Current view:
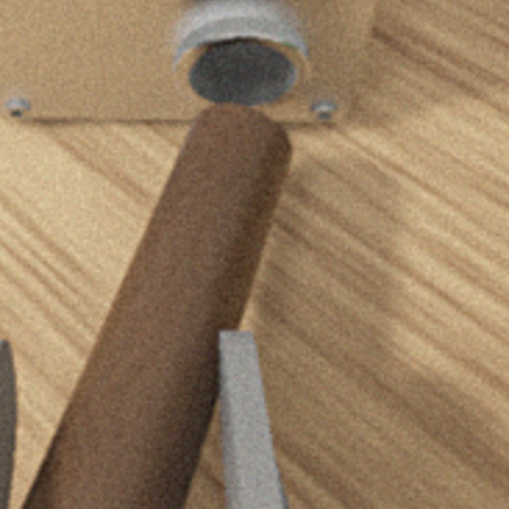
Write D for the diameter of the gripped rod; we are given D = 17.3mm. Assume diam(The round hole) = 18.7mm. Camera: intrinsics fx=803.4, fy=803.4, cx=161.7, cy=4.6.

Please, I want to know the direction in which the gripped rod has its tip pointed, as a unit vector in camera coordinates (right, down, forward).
[0.34, -0.61, 0.71]

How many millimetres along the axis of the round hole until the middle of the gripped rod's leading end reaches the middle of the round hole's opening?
10.4 mm

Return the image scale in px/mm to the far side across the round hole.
3.4

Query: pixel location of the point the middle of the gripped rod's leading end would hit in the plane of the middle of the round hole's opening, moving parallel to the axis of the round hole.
(241, 83)

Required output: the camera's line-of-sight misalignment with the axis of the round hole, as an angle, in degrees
54.0 degrees

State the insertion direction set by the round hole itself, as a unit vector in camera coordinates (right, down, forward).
[0.02, -0.75, 0.66]

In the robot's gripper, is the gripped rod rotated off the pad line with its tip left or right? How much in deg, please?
right, 21.5 degrees

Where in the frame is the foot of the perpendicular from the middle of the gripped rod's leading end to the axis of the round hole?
(244, 128)

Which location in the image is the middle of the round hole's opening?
(241, 77)

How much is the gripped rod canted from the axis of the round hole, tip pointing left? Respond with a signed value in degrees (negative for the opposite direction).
-17.9

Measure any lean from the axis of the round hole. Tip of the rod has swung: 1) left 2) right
2

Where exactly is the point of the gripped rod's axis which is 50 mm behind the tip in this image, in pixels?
(132, 431)

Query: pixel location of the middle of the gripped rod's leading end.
(244, 134)

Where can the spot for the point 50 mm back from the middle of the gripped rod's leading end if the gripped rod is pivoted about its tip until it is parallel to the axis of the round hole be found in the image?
(262, 477)

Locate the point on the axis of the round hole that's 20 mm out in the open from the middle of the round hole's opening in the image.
(247, 180)

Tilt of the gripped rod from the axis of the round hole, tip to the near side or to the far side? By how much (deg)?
far side, 10.3 degrees

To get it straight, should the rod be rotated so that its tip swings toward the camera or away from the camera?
Toward the camera

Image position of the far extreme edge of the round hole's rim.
(243, 107)

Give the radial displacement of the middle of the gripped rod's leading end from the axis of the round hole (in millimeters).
1.8 mm
